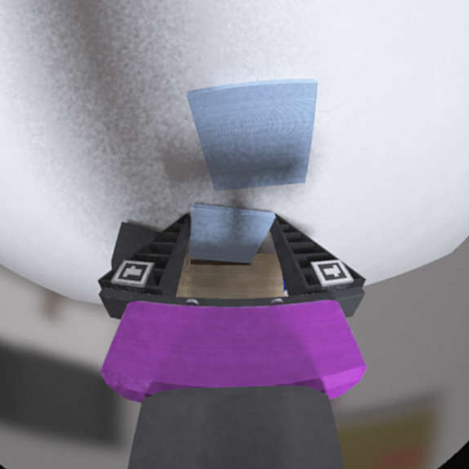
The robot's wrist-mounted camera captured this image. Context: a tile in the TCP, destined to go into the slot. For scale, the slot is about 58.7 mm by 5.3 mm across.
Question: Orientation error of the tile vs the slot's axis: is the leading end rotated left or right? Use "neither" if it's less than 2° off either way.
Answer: left
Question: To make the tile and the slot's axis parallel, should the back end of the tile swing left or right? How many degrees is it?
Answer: 10.8° left
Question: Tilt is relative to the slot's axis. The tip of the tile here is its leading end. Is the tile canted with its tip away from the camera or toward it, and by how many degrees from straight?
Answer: Tip toward the camera, 7.4°
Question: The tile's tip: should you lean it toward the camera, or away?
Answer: away
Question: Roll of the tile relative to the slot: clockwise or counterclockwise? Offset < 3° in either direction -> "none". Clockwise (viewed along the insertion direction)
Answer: none
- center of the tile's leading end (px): x=220, y=258
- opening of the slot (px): x=220, y=262
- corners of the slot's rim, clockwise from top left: x=190, y=259, x=250, y=259, x=250, y=264, x=189, y=264
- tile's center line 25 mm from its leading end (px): x=224, y=244
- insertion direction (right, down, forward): [0.02, 0.62, 0.78]
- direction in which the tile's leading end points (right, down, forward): [-0.16, 0.71, 0.68]
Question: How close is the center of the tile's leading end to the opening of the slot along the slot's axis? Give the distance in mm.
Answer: Can't tell exactly at this size: roughly 0 to 17 mm. A closer look would help.
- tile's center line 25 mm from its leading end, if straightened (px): x=219, y=247
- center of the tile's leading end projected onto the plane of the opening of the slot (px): x=220, y=262
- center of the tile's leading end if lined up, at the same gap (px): x=220, y=258
